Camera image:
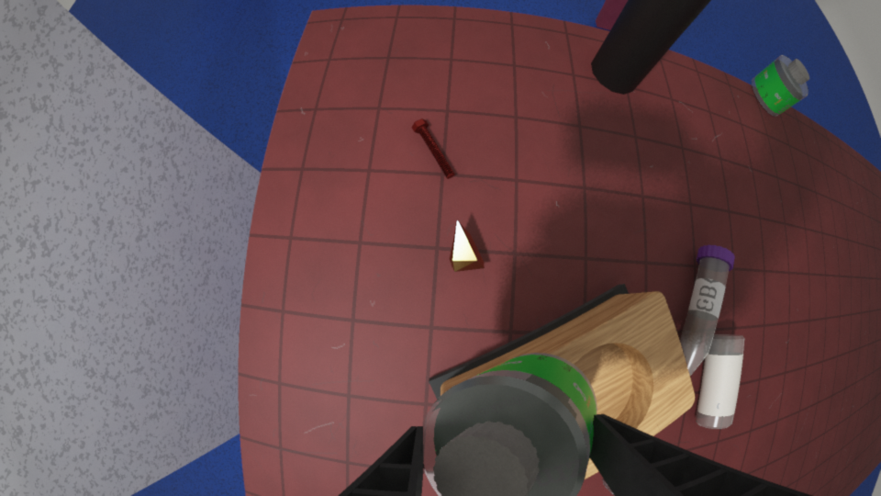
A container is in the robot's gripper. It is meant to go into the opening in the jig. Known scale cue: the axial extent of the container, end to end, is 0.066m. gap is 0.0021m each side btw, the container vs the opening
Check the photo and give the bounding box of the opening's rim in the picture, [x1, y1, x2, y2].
[558, 343, 653, 448]
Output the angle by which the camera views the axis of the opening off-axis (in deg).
32 degrees
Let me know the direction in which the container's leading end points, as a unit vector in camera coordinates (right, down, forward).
[0.47, 0.16, 0.87]
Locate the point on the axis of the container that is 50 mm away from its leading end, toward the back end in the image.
(499, 456)
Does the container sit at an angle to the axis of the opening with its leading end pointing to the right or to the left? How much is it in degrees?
Right, 28 degrees
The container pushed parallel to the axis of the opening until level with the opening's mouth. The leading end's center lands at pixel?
(529, 401)
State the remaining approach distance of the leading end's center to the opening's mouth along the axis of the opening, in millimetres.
14.1 mm
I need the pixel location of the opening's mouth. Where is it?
(609, 397)
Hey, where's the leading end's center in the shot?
(537, 410)
